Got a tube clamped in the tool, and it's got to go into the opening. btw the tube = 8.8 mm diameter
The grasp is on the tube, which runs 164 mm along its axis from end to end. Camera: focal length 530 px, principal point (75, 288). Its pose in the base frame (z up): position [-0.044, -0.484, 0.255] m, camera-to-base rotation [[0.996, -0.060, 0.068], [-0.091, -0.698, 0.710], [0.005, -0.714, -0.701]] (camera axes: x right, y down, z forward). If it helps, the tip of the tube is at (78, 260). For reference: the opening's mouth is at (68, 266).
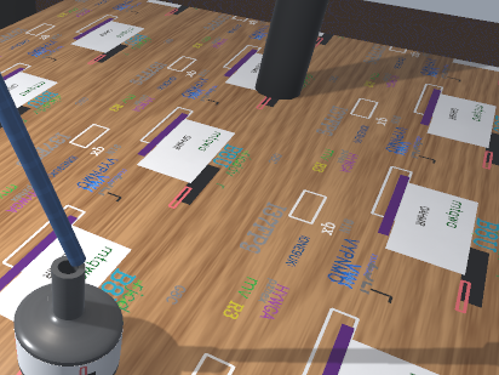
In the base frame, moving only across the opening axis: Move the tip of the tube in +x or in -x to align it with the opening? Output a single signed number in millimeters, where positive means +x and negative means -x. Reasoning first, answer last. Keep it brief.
Move right ≈ -5.0 mm, along [1.00, -0.09, 0.00]
Move away from the camera ≈ -3.0 mm, along [0.09, 1.00, 0.00]
x: -5.0 × 1.0 + -3.0 × 0.09 = -5.3 mm
So: -5.3
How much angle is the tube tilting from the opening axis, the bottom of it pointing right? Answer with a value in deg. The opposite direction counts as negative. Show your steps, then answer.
Bottom at (78, 260)
50 mm back along its center line: (39, 180)
If it were straight, that would be at (78, 176)
The difference has a component of 39.3 px left
At about 2.21 px/mm, that's 39.3 / 2.21 = 17.8 mm
Its top leans asin(17.8 / 50) = 21° that way, so its bottom points right
So: 21
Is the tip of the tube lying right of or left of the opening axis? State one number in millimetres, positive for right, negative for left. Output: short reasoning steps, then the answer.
Bottom at (78, 260), opening at (68, 266)
Gap along the axis ≈ 1.7 mm
Pushed straight in, it lands at (77, 263)
Its miss has a component of 9.7 px right
Scale that way ≈ 1.94 px/mm
Offset = 9.7 / 1.94 = 5.0 mm
So: 5.0
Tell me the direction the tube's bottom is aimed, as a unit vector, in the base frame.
[0.35, -0.07, -0.93]
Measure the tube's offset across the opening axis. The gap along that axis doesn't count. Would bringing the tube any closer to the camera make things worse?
No
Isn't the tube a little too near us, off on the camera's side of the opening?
No
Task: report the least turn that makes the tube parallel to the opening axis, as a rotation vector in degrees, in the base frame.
[4, 21, 0]
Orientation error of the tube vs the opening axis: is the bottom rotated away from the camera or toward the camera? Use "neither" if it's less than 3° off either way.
neither
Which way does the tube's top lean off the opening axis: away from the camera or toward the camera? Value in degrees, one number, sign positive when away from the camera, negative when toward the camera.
2
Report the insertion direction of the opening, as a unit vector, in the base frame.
[0.00, 0.00, -1.00]
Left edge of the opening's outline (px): (57, 266)
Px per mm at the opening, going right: 1.9
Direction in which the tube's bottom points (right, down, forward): [0.35, 0.69, 0.63]
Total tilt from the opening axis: 21°
